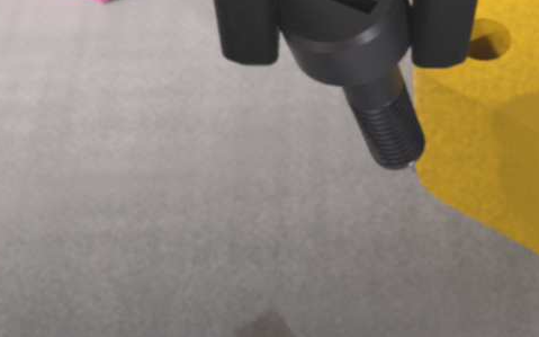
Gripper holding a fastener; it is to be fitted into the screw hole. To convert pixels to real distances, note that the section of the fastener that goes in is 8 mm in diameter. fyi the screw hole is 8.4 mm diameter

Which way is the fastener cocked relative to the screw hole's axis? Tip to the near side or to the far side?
Far side

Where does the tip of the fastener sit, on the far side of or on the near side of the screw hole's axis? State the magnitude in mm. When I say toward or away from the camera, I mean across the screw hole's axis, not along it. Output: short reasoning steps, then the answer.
Tip at (398, 146), screw hole at (483, 39)
Gap along the axis ≈ 1.8 mm
Pushed straight in, it lands at (398, 154)
Its miss has a component of 116.1 px to the near side
Scale that way ≈ 5.49 px/mm
Offset = 116.1 / 5.49 = 21.1 mm
Answer: Near side, 21.1 mm

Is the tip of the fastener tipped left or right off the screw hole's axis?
Right

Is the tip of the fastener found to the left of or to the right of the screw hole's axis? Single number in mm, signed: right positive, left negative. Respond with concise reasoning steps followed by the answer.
Tip at (398, 146), screw hole at (483, 39)
Gap along the axis ≈ 1.8 mm
Pushed straight in, it lands at (398, 154)
Its miss has a component of 82.7 px left
Scale that way ≈ 6.92 px/mm
Offset = 82.7 / 6.92 = 12.0 mm
Answer: -12.0

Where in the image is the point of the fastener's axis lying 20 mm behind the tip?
(365, 65)

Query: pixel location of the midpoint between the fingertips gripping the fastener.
(345, 42)

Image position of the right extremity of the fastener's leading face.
(425, 144)

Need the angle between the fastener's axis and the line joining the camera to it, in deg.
33 degrees

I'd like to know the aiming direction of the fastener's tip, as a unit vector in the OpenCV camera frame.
[0.21, 0.52, 0.83]

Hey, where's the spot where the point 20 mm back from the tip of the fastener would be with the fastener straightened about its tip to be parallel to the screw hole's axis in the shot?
(395, 54)
